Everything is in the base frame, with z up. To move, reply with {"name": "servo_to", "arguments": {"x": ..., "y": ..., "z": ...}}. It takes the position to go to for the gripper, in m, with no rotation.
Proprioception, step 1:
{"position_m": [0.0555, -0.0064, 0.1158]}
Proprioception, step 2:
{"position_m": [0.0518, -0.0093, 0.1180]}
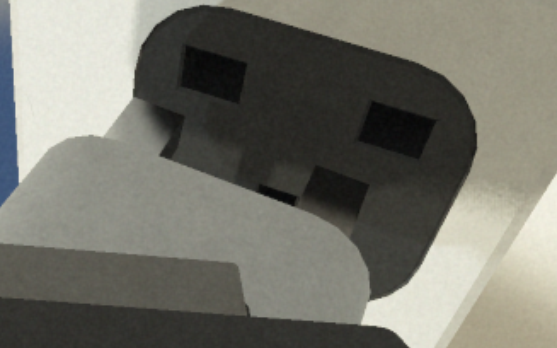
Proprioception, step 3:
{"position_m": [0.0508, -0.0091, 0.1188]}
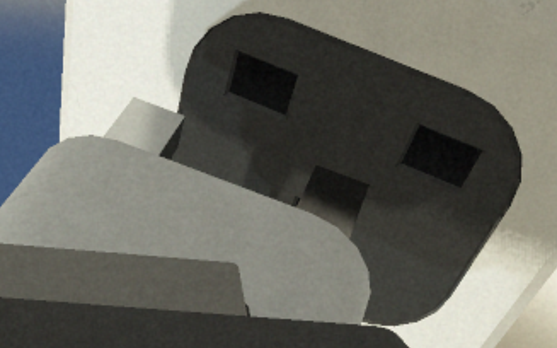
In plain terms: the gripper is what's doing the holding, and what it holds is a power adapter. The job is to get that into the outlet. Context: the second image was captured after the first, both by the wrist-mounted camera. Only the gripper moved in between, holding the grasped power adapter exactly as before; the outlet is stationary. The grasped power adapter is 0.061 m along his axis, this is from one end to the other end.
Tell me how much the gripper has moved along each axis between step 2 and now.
[-0.0010, 0.0002, 0.0008]
